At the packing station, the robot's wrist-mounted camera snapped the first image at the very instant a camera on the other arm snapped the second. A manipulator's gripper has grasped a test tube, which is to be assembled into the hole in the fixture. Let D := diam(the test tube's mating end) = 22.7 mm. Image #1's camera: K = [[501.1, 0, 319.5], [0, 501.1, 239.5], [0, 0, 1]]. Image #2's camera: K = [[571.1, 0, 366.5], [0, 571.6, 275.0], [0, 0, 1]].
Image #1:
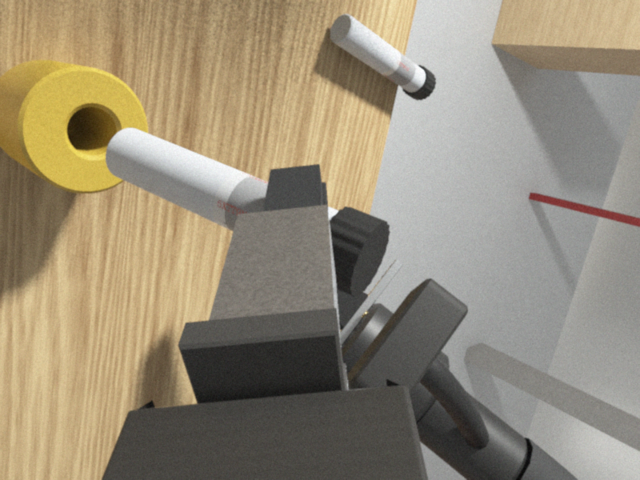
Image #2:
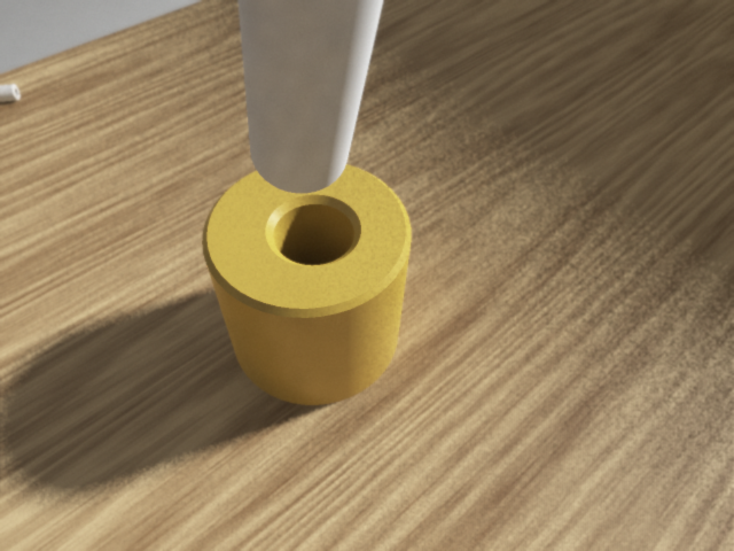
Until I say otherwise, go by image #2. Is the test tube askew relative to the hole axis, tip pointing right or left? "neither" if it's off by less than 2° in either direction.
left

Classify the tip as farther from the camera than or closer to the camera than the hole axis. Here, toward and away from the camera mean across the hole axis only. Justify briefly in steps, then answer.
Image #2: tip at [299, 152], hole at [313, 228]
Image #1: tip at [125, 152], hole at [94, 132]
Let g be the gap along the axis, d the offset away from image #2's camera, and s the offset to the right in image #2
s ≈ -2.0 mm
In image #2 it looks 18.2 mm out along the axis: 0.66 g + 0.75 d + 0.01 s = 18.2
In image #1 it looks 14.6 mm out along the axis: 0.37 g - 0.88 d + 0.3 s = 14.6
Solving: g = 32.0 mm, d = -3.8 mm
Answer: closer

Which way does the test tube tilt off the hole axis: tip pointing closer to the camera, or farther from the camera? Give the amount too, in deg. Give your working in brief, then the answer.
If it were straight, the test tube would be seen about 49° from end-on
It's seen about 31° from end-on
Its tail end leans 49 - 31 = 18° closer to the camera, so its tip points farther from the camera
Answer: farther, 18°
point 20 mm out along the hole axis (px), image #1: [111, 139]
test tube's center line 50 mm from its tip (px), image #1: [212, 190]
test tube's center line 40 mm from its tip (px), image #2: [308, 28]
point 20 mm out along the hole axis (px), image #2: [309, 177]
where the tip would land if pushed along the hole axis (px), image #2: [307, 239]
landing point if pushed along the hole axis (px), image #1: [97, 140]

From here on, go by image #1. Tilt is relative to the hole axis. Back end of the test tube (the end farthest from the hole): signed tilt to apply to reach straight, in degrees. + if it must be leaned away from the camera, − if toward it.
-19°

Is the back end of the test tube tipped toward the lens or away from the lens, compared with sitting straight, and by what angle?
Away from the lens, 19°
